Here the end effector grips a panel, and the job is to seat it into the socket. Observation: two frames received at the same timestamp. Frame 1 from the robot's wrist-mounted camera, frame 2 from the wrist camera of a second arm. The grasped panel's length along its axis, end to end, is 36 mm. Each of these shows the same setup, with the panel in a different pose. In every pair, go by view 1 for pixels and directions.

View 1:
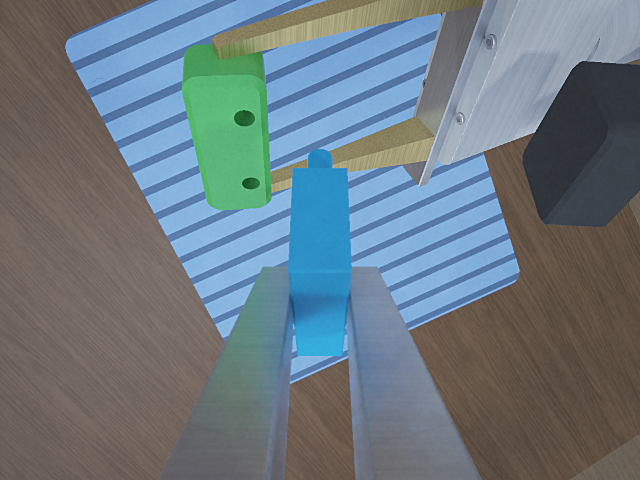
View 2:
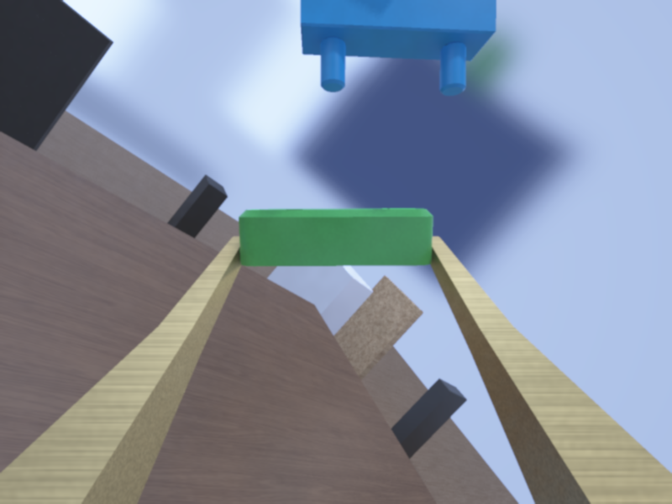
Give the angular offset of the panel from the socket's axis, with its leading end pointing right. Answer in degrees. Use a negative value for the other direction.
+7
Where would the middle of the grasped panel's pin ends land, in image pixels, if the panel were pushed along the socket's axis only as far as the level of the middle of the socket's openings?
(308, 121)

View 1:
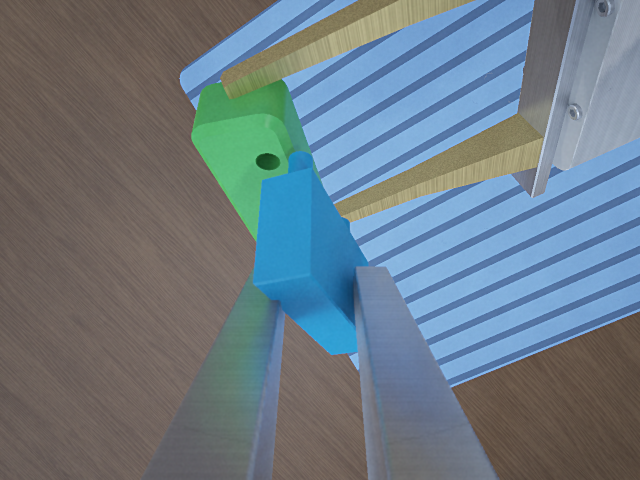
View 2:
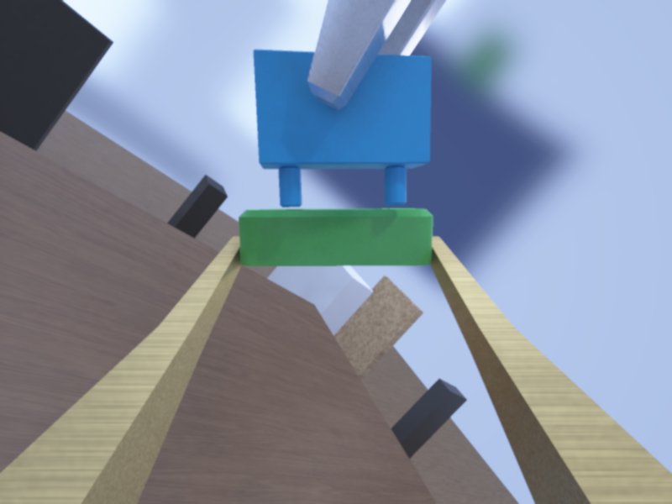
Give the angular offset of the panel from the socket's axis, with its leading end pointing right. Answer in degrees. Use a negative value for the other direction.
0
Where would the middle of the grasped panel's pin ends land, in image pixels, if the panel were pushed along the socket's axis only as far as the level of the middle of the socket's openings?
(322, 189)

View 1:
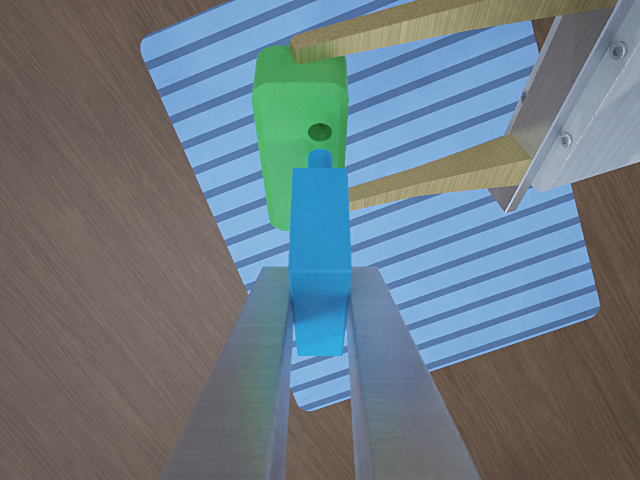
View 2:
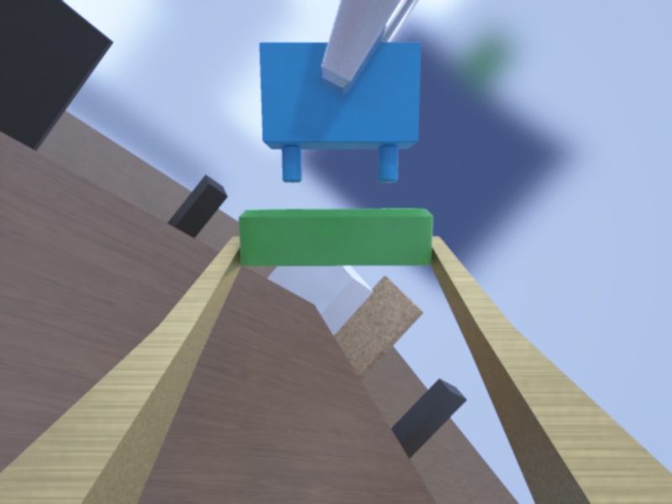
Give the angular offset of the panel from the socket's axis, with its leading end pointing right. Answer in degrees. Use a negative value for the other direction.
0
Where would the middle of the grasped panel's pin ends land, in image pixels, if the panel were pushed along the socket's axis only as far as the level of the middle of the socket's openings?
(319, 171)

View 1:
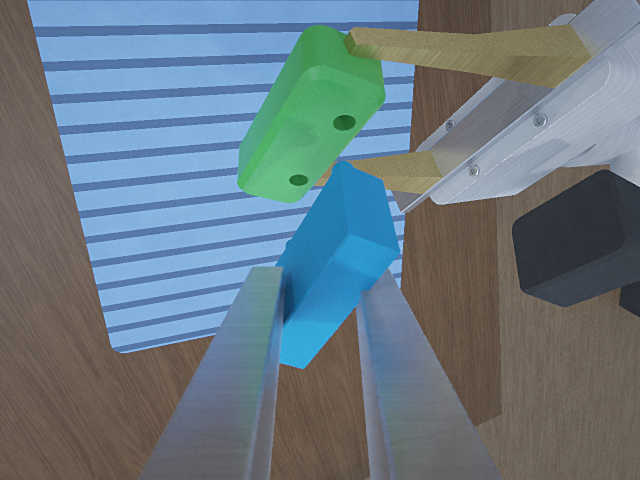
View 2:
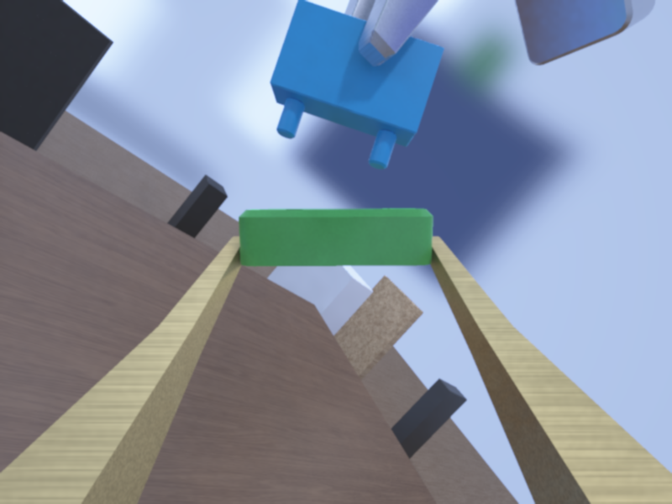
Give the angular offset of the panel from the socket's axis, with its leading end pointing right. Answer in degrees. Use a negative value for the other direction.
-1
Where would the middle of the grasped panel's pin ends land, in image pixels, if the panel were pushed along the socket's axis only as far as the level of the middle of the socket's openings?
(315, 159)

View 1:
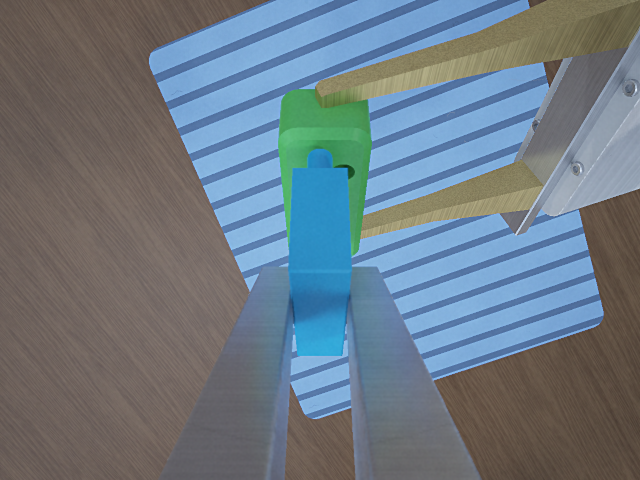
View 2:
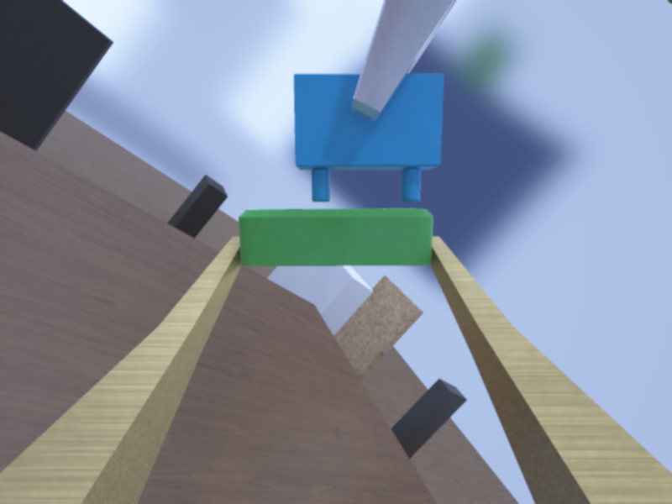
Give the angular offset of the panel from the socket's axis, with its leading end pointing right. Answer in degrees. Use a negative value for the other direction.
0
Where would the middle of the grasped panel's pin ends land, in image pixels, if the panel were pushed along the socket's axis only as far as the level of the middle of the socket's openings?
(319, 187)

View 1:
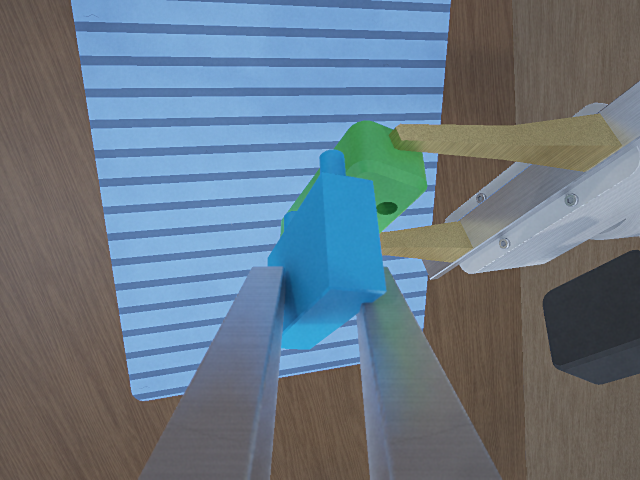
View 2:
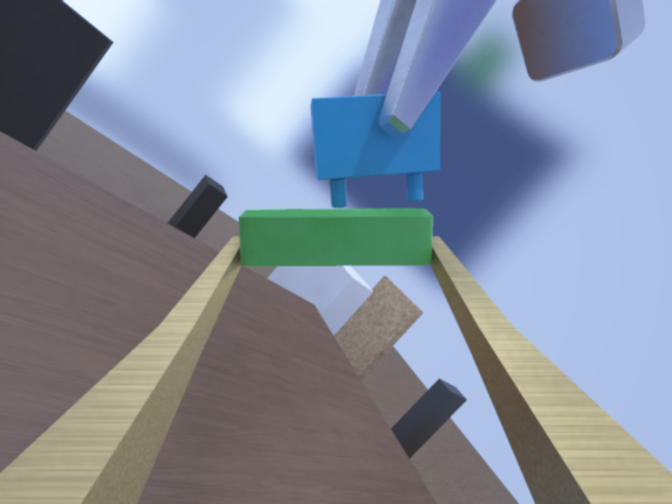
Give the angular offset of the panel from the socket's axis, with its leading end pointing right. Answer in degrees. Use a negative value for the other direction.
-3
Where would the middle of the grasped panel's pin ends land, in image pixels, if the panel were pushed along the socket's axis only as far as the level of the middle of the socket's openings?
(311, 183)
